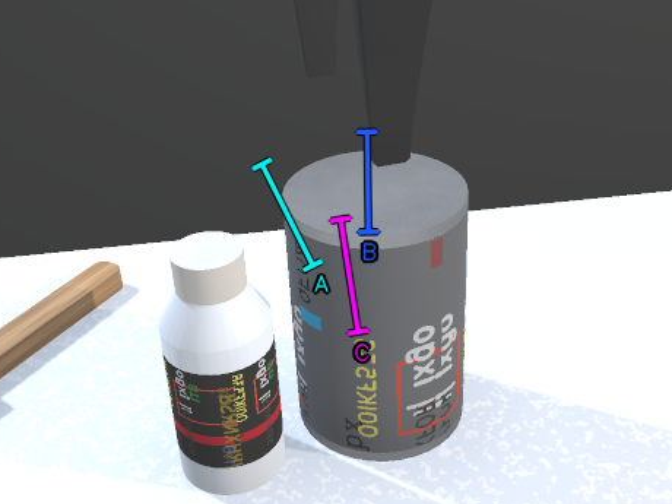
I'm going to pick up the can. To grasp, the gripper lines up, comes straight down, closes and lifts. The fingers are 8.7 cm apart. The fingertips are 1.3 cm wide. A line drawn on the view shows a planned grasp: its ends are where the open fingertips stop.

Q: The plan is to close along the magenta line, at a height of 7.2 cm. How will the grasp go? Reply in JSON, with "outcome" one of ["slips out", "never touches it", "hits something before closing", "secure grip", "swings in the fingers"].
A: {"outcome": "secure grip"}
